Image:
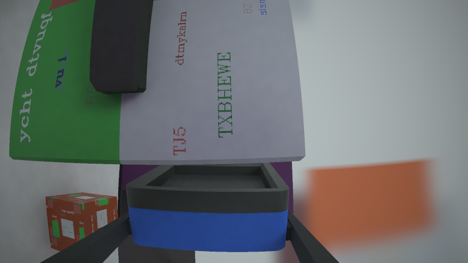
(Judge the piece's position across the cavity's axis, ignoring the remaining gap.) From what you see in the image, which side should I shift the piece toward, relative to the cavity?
The right
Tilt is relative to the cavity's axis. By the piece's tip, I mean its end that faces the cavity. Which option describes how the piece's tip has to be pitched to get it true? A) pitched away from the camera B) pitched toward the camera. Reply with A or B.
A
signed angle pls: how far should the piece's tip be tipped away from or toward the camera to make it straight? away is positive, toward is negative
+9.0°
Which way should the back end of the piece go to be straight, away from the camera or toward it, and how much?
Toward the camera, 9.0 degrees.
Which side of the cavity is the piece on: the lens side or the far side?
the lens side
